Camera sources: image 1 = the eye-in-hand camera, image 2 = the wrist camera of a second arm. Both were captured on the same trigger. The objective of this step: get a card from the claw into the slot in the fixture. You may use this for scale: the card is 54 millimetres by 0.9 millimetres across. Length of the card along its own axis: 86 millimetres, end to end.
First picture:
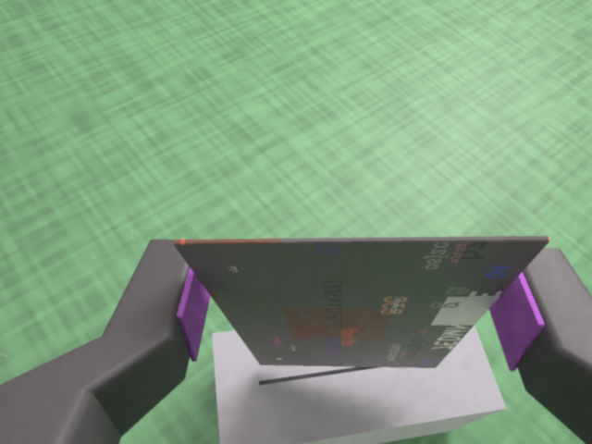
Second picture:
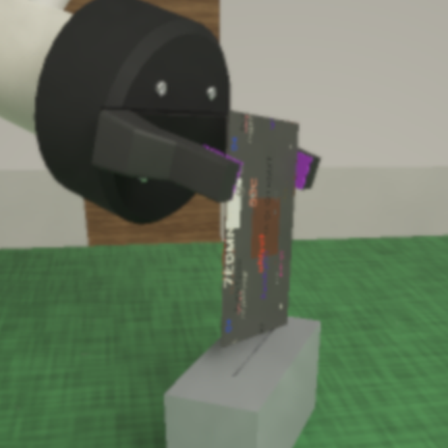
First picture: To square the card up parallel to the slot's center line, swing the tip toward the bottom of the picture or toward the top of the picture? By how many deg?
4 degrees down
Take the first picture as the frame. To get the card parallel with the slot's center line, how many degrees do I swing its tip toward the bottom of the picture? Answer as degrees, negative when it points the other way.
+4
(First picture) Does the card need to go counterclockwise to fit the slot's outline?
Yes
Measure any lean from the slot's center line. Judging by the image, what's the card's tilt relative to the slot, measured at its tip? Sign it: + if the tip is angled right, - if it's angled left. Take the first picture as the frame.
10°
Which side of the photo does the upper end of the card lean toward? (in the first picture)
The left.
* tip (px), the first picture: (346, 365)
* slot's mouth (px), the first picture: (342, 370)
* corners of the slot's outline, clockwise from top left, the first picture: (261, 380), (418, 357), (419, 361), (262, 384)
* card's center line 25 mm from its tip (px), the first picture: (347, 345)
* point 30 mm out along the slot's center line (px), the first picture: (362, 341)
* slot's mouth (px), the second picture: (256, 349)
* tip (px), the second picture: (256, 335)
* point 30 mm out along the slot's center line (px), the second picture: (257, 282)
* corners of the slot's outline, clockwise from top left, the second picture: (273, 326), (276, 326), (235, 375), (232, 375)
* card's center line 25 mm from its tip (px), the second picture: (259, 276)
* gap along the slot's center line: 6.5 mm
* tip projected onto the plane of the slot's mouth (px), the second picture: (256, 349)
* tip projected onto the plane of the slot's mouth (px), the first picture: (342, 370)
